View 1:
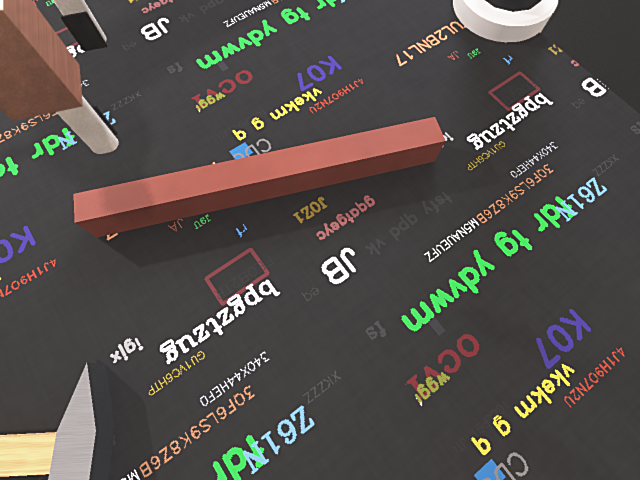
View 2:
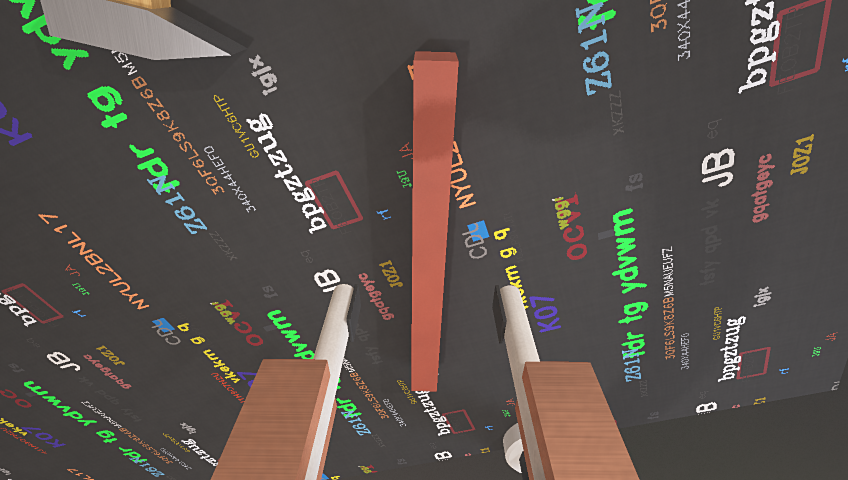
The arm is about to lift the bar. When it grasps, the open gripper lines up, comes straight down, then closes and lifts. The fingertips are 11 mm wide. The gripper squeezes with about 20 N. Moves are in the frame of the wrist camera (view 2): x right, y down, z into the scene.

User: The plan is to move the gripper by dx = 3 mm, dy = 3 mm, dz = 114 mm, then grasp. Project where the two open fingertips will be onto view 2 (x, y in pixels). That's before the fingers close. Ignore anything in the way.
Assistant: (392, 275) and (467, 276)

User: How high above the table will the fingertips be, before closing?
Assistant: 32 mm

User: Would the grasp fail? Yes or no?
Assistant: Yes

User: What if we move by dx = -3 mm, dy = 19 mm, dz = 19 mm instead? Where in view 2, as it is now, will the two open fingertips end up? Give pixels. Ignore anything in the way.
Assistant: (359, 332) and (478, 333)

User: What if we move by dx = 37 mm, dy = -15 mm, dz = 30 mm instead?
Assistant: (451, 252) and (562, 253)

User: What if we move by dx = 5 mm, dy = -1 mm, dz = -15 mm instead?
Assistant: (365, 297) and (514, 298)

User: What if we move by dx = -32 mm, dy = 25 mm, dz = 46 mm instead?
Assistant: (311, 332) and (412, 333)
